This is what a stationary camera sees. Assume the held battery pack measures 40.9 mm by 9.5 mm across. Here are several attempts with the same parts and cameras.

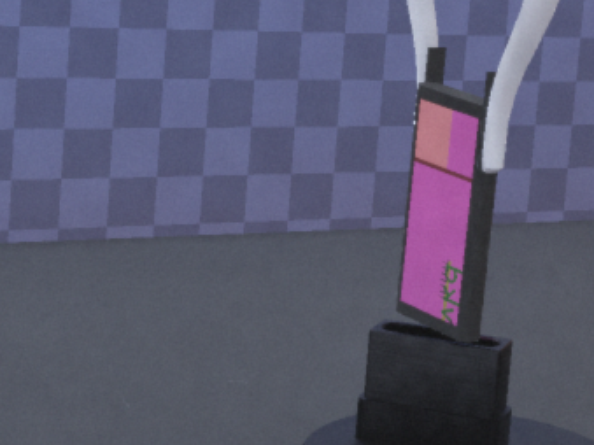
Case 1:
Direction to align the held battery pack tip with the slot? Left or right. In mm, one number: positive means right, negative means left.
1.9

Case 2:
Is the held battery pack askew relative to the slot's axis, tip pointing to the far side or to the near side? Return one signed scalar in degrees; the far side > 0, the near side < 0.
3

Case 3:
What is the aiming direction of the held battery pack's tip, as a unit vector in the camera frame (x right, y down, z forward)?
[-0.10, 0.97, 0.21]

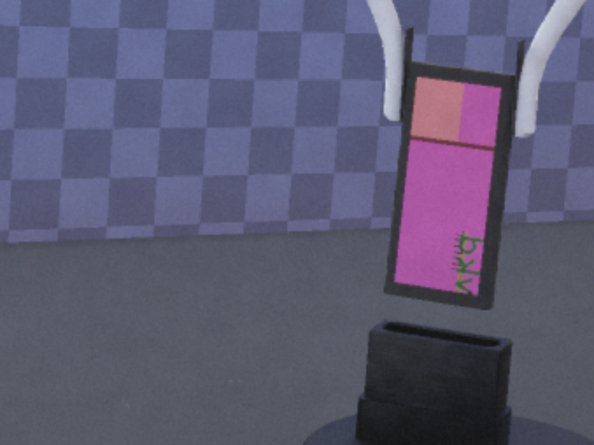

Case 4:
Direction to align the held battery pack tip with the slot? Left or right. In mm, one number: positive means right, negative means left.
2.2

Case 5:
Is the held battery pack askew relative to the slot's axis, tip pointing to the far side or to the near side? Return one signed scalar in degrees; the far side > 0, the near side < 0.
-3

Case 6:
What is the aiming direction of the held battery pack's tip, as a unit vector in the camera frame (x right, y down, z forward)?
[-0.11, 0.99, 0.09]

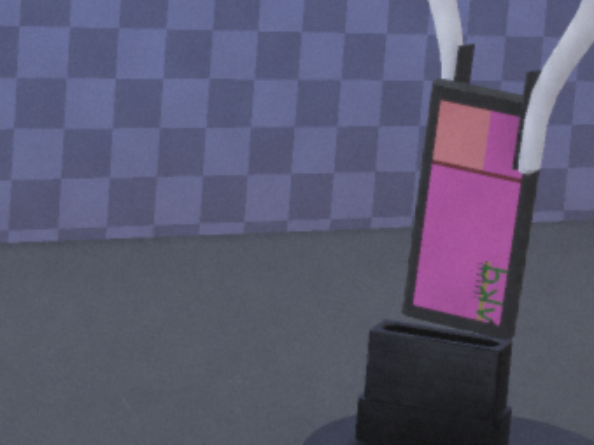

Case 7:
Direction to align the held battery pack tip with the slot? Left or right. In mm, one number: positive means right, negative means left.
-5.5

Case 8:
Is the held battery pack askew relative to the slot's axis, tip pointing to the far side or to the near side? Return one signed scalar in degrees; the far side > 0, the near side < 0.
8

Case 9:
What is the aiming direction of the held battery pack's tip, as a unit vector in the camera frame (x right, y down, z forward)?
[-0.13, 0.95, 0.29]

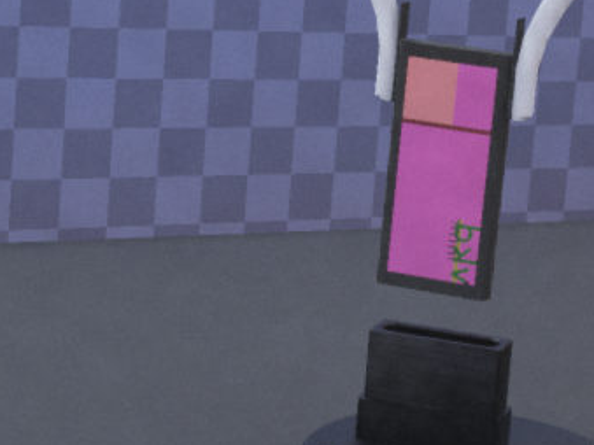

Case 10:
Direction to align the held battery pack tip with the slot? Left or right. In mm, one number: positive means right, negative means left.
4.2

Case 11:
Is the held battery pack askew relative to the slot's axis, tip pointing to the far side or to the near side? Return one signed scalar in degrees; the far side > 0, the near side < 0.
0

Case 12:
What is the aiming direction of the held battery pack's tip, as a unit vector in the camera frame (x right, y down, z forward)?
[-0.10, 0.98, 0.16]

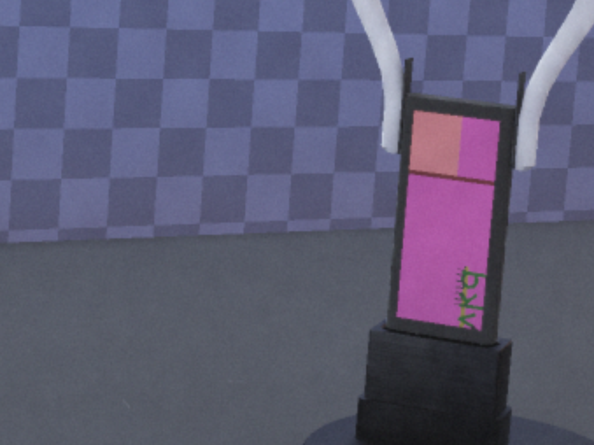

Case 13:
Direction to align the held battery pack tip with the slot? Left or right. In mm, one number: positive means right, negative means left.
0.0

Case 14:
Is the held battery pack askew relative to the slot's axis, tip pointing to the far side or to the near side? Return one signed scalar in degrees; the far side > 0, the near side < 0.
0

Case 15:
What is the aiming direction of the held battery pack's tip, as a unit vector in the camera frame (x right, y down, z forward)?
[-0.09, 0.99, 0.15]

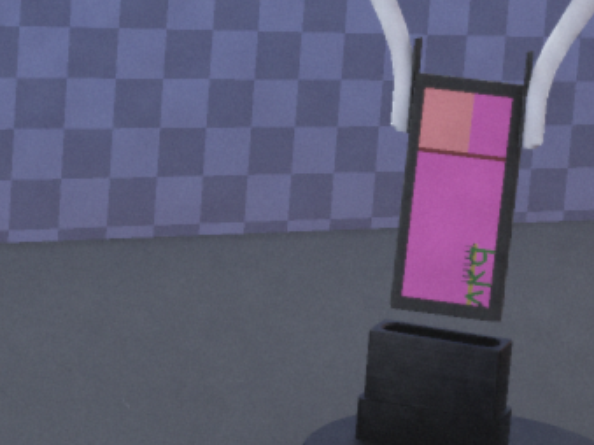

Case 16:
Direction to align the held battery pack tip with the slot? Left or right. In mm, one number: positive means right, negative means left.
-0.8

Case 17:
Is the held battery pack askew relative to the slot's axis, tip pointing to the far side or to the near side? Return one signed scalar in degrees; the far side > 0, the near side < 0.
-6

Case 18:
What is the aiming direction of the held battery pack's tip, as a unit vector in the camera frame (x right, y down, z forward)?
[-0.11, 0.99, 0.04]

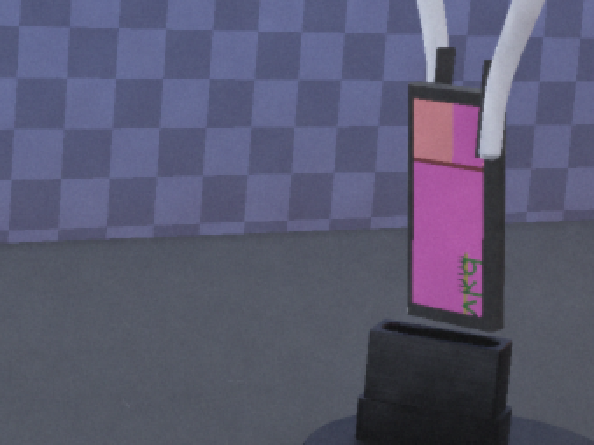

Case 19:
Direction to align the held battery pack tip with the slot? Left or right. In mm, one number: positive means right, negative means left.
-4.4

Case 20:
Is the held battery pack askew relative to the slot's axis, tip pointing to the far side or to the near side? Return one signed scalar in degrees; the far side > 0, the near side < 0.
1

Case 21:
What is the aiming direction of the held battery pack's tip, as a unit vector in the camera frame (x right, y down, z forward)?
[-0.01, 0.99, 0.16]
